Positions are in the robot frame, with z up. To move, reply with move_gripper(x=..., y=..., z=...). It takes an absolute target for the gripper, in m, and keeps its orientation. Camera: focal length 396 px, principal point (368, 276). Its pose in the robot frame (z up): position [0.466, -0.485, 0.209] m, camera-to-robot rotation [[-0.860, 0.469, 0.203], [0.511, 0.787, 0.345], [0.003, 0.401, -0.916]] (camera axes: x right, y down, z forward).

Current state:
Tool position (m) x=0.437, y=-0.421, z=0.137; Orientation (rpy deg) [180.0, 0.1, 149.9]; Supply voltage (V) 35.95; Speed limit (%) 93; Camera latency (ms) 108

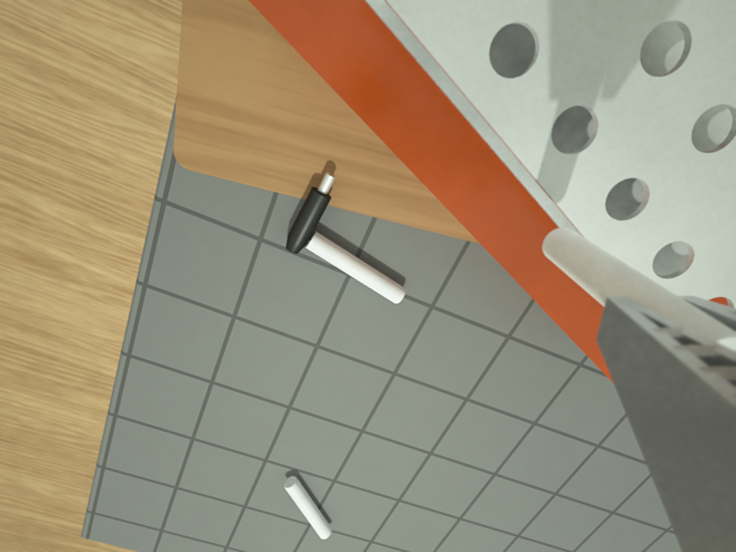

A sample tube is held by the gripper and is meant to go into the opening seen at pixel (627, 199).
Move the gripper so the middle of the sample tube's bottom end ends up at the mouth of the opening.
move_gripper(x=0.409, y=-0.415, z=0.122)
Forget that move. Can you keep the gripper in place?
move_gripper(x=0.437, y=-0.421, z=0.137)
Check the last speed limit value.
93%
